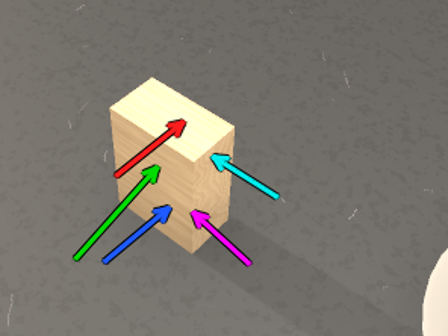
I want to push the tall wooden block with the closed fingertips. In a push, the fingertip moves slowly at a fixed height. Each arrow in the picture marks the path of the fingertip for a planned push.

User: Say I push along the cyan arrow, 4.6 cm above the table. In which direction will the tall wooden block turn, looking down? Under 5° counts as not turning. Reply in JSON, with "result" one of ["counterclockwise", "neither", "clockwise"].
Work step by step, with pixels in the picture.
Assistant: The push goes from (276, 196) to (214, 157).
In the picture, it goes mostly left.
The center of mass is at (172, 167). Projected to the push's height, it's at (172, 155).
The push's line passes above the center of mass.
Pushing left, above the center of mass, turns it counterclockwise.
Answer: {"result": "counterclockwise"}
